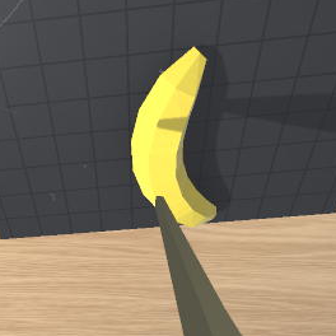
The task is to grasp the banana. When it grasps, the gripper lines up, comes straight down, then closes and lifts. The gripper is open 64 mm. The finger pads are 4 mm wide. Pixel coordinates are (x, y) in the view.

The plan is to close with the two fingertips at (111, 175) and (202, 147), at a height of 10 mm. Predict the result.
It's held firmly, and lifts cleanly.
